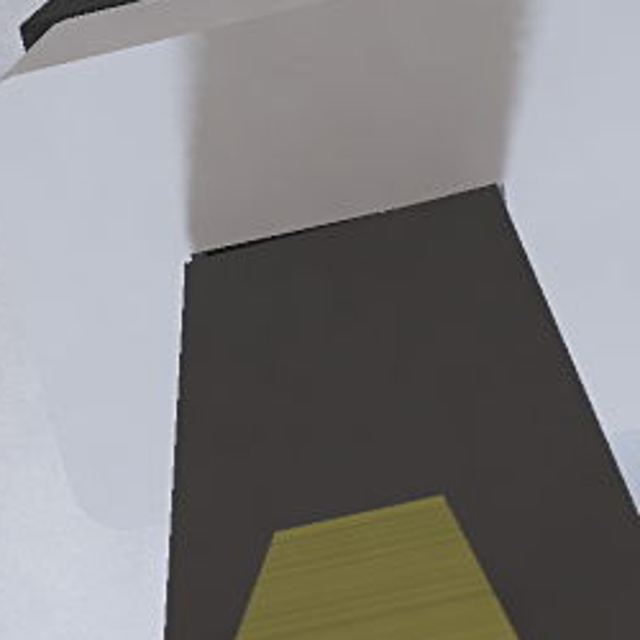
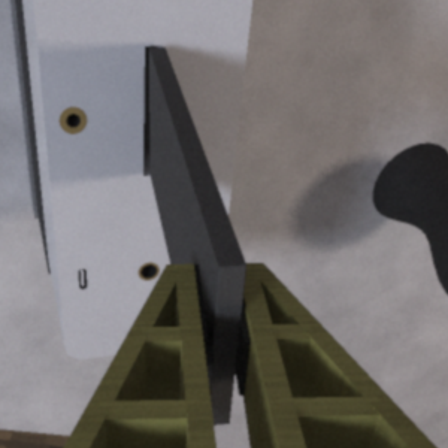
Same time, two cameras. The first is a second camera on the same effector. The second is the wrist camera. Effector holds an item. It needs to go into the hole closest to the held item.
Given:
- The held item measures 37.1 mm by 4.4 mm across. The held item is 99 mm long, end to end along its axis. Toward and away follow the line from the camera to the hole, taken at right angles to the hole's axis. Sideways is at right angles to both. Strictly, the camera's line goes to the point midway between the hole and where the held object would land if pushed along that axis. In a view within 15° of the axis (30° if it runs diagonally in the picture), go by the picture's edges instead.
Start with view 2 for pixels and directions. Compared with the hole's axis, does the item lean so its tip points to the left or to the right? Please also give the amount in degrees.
Right, 6°
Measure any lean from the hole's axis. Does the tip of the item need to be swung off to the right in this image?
No.
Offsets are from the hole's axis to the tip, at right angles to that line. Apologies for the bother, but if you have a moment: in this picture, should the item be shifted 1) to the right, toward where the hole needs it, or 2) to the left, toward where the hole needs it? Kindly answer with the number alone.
2
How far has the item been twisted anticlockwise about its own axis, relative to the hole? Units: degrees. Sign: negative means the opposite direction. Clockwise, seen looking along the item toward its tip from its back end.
+2
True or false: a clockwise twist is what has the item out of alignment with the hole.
False
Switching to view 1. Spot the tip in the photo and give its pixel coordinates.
(342, 240)
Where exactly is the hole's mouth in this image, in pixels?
(349, 240)
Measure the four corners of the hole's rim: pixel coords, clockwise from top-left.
(190, 254), (504, 184), (509, 226), (199, 294)
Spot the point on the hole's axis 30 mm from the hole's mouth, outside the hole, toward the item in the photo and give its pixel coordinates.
(359, 309)
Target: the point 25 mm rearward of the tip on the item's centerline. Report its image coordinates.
(355, 321)
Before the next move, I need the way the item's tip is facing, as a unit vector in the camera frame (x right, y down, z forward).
[0.00, -0.59, 0.81]
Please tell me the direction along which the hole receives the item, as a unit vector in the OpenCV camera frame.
[0.03, -0.50, 0.87]
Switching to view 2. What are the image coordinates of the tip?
(157, 115)
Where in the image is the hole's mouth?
(152, 114)
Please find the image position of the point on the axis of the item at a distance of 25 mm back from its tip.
(169, 157)
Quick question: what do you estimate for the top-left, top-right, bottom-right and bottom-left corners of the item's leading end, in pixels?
(148, 47), (165, 46), (164, 175), (150, 176)
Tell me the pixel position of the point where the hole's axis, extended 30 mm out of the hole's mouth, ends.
(178, 163)
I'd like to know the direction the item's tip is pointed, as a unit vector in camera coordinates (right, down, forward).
[-0.11, -0.67, 0.74]
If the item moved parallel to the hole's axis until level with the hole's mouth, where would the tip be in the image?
(155, 112)
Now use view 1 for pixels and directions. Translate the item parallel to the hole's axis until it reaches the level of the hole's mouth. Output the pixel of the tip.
(341, 235)
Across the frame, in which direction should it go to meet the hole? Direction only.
right
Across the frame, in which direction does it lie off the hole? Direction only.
left
